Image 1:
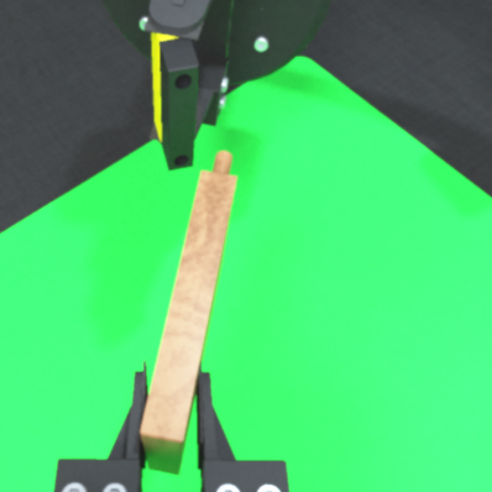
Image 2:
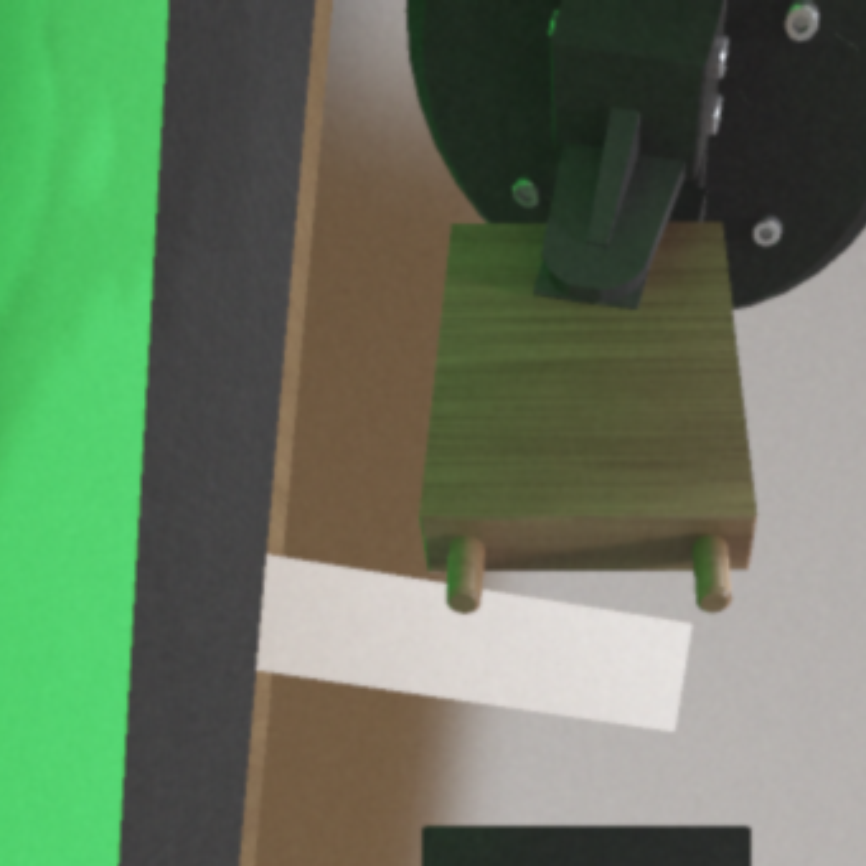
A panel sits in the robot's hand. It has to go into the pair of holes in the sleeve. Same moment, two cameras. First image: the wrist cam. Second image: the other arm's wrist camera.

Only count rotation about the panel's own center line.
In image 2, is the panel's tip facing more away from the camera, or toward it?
toward
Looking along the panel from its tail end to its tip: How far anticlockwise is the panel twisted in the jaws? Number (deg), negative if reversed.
0
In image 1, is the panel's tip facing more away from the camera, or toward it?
away
